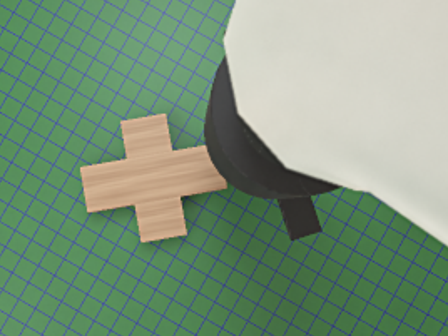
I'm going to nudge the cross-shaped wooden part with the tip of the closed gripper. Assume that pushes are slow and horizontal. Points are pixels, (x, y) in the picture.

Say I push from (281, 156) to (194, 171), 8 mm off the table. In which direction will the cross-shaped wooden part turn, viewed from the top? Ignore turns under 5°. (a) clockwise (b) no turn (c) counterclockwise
b
